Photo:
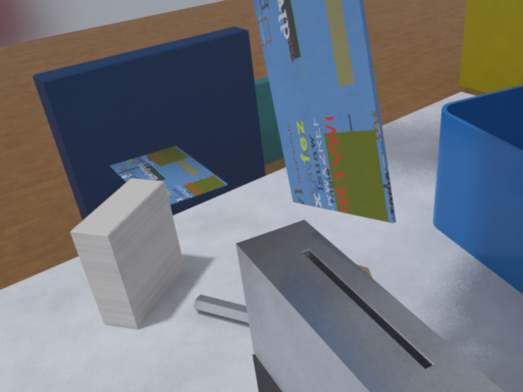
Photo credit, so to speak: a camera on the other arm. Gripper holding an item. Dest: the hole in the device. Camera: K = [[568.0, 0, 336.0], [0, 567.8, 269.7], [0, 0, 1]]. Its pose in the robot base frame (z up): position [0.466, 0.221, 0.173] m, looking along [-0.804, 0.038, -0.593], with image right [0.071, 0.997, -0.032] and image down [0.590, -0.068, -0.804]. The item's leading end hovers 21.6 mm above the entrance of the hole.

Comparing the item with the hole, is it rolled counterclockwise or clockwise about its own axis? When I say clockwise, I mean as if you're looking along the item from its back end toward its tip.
Clockwise
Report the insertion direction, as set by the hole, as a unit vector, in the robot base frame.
[0.00, 0.00, -1.00]
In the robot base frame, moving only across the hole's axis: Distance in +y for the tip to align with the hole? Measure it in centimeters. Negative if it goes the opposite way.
0.46
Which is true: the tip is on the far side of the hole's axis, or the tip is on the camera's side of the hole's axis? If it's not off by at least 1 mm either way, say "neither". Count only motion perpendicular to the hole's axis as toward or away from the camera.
Far side
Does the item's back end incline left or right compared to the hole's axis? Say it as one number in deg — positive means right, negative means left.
-8
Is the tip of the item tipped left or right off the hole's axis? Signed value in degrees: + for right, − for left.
8
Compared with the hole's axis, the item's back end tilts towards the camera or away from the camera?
Away
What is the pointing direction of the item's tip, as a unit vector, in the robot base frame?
[0.34, 0.12, -0.93]
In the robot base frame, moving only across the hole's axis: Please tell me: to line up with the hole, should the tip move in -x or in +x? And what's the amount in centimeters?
+x, 0.89 cm
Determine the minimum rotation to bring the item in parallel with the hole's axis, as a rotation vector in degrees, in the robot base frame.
[-7, 20, 0]
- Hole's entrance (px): [359, 300]
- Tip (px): [335, 210]
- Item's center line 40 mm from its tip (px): [305, 37]
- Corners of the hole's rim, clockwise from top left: [302, 252], [309, 249], [432, 363], [424, 367]
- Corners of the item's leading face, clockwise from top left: [294, 202], [297, 202], [392, 221], [388, 222]
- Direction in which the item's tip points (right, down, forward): [0.17, 0.94, 0.28]
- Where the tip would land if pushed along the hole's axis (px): [338, 280]
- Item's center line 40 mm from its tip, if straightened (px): [329, 40]
